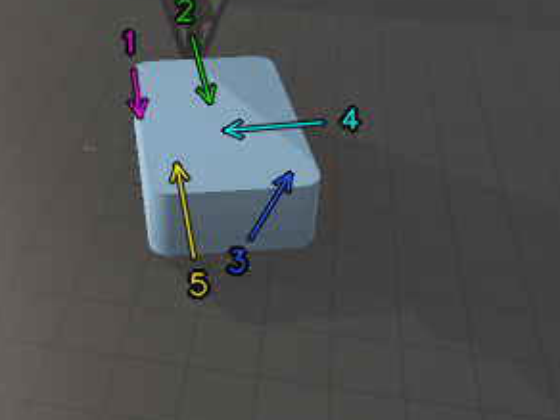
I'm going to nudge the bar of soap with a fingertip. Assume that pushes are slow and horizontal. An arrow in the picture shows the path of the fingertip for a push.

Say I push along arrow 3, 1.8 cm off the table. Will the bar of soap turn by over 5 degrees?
Yes.
